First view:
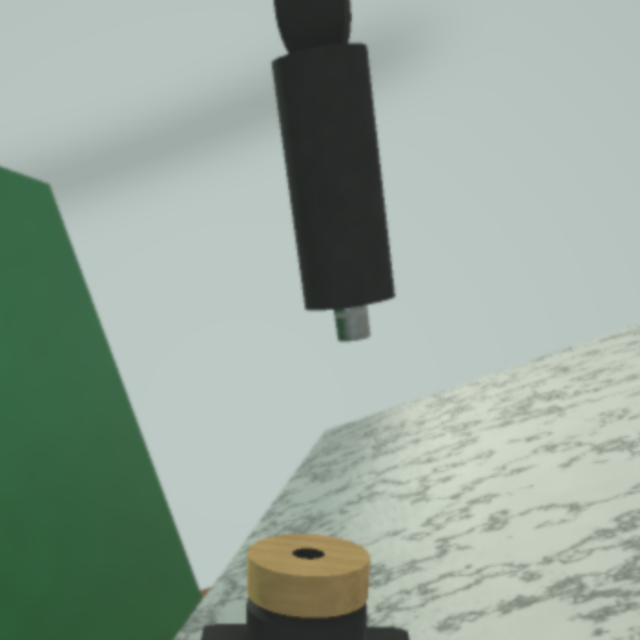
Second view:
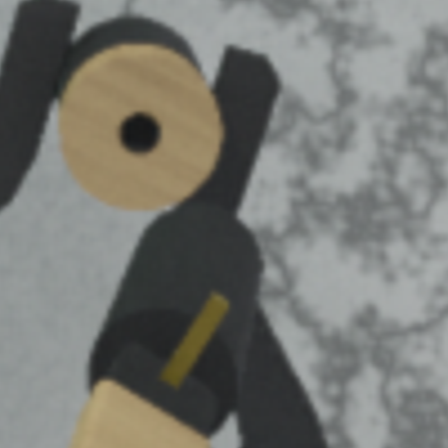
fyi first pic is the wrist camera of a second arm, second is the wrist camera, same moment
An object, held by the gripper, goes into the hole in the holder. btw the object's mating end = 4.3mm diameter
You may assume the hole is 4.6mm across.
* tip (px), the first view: (354,338)
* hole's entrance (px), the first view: (308,553)
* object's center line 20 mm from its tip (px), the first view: (334,179)
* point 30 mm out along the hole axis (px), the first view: (315,337)
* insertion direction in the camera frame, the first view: [-0.02, 0.98, 0.20]
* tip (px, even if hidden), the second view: (203,250)
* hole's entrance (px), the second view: (140,133)
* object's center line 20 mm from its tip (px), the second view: (181,319)
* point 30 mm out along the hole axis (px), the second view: (157,212)
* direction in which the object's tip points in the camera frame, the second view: [0.23, -0.20, 0.95]
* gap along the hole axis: 30 mm
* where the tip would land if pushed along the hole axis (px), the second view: (179,166)
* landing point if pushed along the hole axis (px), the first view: (345,560)

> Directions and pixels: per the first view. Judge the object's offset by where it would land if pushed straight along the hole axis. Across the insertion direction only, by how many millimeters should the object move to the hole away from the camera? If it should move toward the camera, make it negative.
+2 mm

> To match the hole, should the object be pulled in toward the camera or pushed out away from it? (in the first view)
Pushed out

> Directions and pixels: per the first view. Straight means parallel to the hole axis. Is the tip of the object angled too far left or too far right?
Too far right

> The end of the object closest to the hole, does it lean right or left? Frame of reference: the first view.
It leans right.

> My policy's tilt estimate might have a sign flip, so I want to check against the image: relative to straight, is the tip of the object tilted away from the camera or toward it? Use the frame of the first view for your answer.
The tip is tilted away from the camera.

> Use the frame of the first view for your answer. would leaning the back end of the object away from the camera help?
yes
